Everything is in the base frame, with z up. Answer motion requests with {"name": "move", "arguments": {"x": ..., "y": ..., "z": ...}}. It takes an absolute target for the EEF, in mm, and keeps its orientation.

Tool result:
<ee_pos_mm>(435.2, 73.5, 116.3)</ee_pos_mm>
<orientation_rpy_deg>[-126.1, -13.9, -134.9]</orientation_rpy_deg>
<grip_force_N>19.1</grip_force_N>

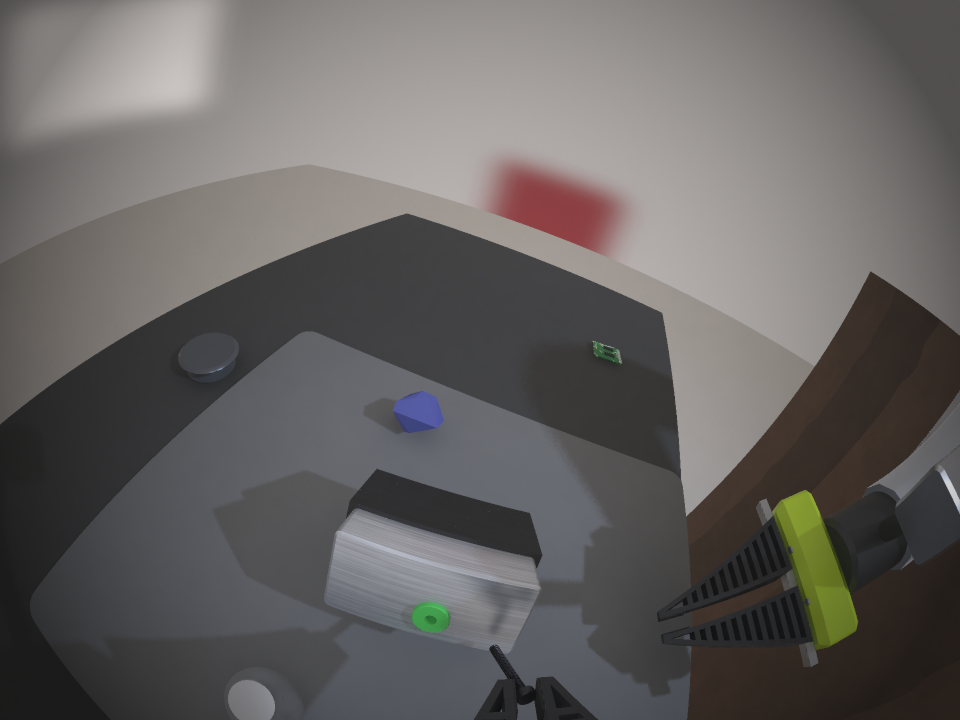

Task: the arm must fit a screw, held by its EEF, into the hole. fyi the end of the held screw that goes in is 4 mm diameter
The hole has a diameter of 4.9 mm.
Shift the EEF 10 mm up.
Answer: {"name": "move", "arguments": {"x": 435.2, "y": 73.5, "z": 126.3}}

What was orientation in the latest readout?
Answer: [-126.1, -13.9, -134.9]
